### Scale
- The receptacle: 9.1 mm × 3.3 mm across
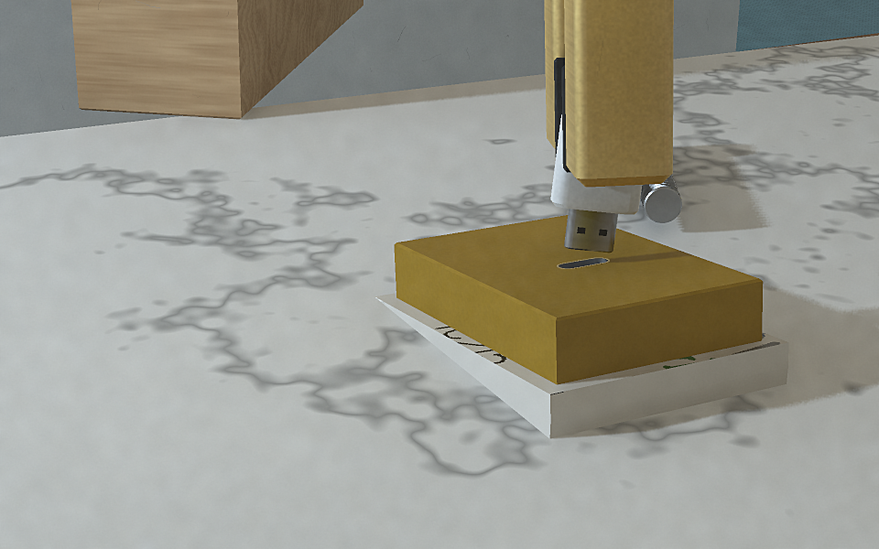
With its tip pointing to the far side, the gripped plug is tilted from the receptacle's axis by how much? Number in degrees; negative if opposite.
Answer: -5

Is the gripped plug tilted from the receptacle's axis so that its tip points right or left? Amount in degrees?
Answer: 8° left

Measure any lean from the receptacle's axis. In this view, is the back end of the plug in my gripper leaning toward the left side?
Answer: No

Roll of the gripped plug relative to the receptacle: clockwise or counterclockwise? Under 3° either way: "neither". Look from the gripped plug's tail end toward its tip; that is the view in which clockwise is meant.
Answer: Clockwise
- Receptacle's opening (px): [583, 263]
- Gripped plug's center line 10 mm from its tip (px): [596, 190]
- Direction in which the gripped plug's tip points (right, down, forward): [-0.11, 0.97, 0.20]
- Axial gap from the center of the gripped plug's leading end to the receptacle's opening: 2.4 mm
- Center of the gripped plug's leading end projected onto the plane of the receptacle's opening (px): [588, 263]
